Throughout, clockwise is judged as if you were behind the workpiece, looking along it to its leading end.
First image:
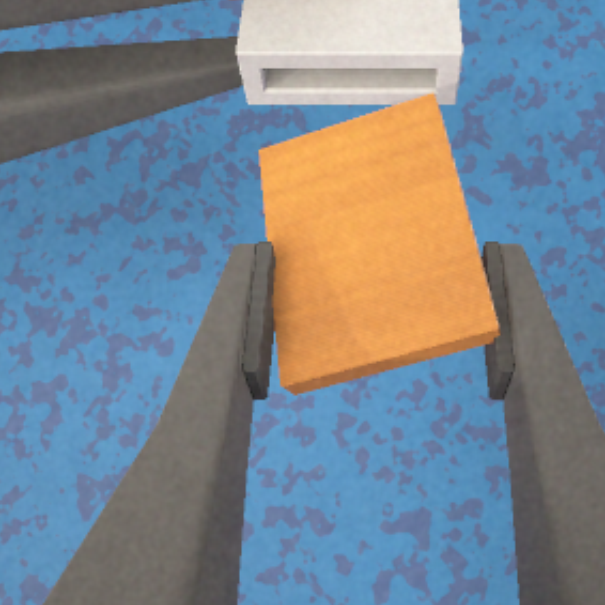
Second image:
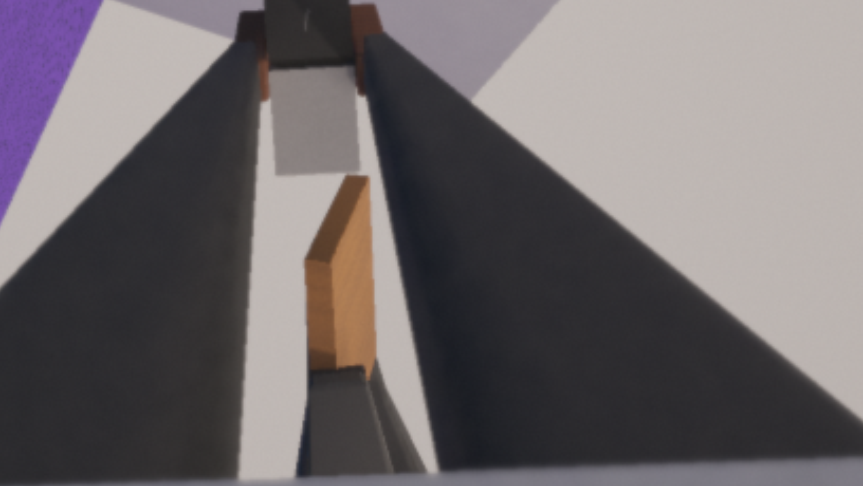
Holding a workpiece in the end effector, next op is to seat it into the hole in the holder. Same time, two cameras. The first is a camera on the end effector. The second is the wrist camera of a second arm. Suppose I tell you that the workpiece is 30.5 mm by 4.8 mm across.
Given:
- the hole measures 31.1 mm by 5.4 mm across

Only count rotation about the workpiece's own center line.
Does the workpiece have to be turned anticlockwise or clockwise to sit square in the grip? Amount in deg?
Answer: Clockwise, 17°
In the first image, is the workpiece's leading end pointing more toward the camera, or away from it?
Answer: Away
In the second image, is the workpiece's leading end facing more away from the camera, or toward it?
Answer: Toward
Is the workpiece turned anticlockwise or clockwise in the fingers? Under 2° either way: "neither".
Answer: Anticlockwise
